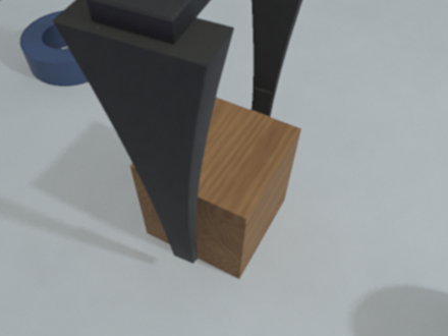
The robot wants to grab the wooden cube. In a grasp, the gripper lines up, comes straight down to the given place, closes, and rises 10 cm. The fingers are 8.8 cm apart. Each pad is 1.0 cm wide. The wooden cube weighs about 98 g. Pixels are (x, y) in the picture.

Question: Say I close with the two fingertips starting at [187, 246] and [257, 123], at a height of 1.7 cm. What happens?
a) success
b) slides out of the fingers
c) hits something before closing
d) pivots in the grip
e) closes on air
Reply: a
